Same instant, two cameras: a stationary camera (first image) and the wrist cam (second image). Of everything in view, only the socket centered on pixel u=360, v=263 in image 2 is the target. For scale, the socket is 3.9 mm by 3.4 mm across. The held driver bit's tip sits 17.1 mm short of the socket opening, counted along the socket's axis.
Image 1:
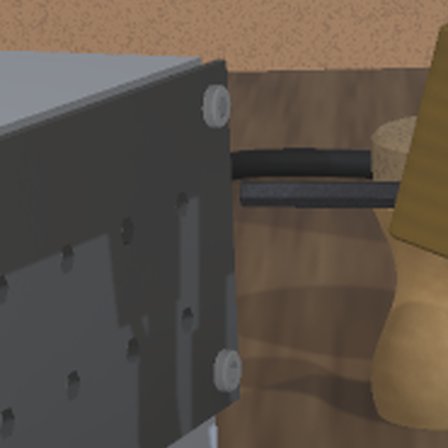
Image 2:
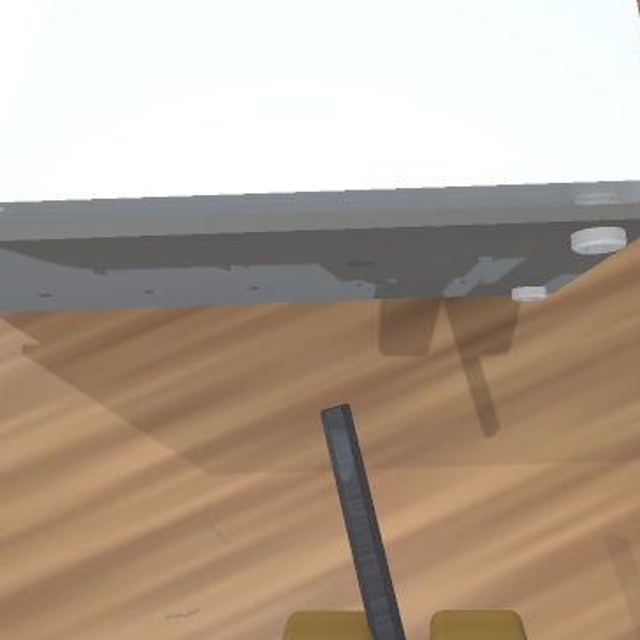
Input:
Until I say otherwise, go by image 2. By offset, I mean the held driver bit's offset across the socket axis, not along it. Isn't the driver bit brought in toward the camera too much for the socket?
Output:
Yes

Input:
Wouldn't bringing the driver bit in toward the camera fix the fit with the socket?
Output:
No

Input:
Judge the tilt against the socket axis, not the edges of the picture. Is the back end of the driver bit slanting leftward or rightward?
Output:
It slants rightward.

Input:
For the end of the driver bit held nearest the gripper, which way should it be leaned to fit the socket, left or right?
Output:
left

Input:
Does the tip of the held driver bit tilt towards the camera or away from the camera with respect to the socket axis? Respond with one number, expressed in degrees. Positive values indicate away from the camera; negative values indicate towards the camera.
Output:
+2
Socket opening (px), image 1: [127, 230]
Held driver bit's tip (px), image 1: [241, 194]
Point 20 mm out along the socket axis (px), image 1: [274, 242]
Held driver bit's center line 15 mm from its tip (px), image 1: [366, 194]
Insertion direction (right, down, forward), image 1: [-0.84, 0.00, 0.54]
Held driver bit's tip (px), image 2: [334, 406]
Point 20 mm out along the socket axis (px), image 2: [363, 430]
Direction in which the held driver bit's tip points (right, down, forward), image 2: [-0.26, -0.92, 0.28]
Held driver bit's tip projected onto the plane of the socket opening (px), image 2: [333, 253]
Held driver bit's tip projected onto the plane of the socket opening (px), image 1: [115, 185]

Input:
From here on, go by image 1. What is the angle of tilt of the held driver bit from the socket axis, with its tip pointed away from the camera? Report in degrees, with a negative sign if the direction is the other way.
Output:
-13

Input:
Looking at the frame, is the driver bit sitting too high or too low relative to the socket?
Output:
Too high

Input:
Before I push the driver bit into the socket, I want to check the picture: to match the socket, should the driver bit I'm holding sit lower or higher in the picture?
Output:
lower
